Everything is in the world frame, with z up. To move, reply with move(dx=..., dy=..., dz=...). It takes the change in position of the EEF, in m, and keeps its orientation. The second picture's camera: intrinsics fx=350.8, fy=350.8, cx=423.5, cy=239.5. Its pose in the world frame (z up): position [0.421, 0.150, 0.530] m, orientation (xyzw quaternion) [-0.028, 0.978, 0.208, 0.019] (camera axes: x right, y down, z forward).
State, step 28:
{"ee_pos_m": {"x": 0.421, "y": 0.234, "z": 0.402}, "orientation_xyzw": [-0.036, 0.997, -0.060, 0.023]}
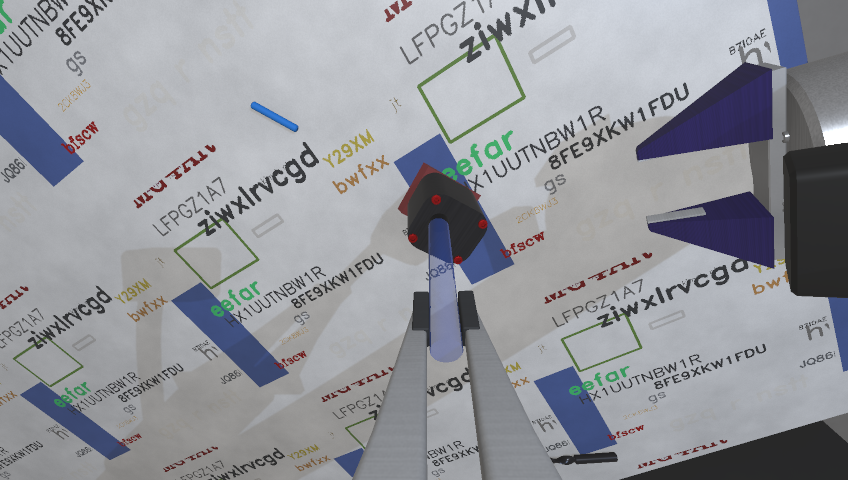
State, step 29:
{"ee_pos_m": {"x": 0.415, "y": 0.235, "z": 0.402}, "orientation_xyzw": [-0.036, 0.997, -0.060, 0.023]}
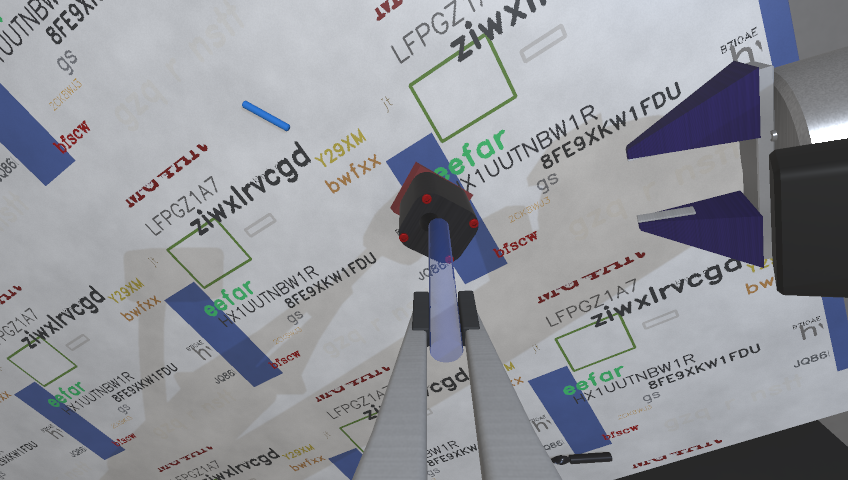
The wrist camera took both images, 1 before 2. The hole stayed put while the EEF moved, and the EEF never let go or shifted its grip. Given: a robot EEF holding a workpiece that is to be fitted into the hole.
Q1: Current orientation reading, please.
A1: [-0.036, 0.997, -0.060, 0.023]
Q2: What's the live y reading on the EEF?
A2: 0.235 m
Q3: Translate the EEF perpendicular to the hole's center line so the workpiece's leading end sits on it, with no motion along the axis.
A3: move(dx=0.005, dy=0.001, dz=0.000)
